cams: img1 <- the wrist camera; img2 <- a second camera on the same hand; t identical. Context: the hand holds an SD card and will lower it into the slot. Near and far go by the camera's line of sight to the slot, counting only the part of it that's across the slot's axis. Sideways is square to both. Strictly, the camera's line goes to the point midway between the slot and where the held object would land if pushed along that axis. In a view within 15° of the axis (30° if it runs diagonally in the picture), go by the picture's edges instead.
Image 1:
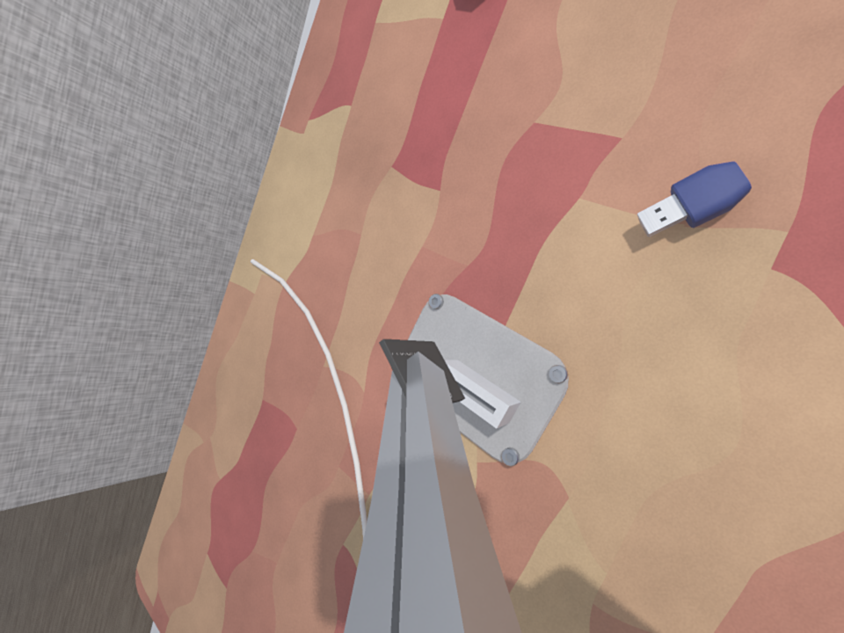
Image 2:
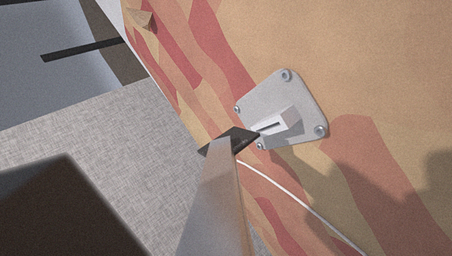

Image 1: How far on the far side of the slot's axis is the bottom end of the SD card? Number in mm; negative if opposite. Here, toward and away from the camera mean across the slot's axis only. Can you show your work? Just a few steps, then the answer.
Image 1: leading end at (447, 370), slot at (468, 392)
Image 2: leading end at (246, 130), slot at (267, 128)
Let g be the gap along the axis, d the offset away from image 1's camera, and s the offset downward in image 1
s ≈ -9.1 mm
In image 1 it looks 5.6 mm out along the axis: 0.43 g + 0.9 d + 0.06 s = 5.6
In image 2 it looks 11.3 mm out along the axis: 0.78 g + 0.55 d - 0.3 s = 11.3
Solving: g = 9.3 mm, d = 2.4 mm
=> 2.4
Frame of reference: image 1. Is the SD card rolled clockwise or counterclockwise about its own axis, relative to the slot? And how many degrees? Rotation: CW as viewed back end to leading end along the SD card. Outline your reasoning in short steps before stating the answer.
Across its leading end, its midline runs from (432, 342) to (463, 399)
Matched to the slot, that would run from (423, 353) to (473, 388)
So it's rolled about 27° clockwise
=> clockwise, 27°
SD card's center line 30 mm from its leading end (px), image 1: (401, 374)
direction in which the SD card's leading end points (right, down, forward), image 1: [0.52, 0.08, 0.85]
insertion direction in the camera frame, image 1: [0.52, 0.08, 0.85]
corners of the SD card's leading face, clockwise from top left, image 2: (234, 125), (260, 132), (260, 135), (235, 128)
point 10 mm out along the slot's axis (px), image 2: (256, 136)
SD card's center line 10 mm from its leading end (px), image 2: (235, 138)
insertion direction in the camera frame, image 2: [0.74, -0.47, 0.48]
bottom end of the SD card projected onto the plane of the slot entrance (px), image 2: (255, 123)
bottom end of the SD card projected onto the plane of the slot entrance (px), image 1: (458, 369)
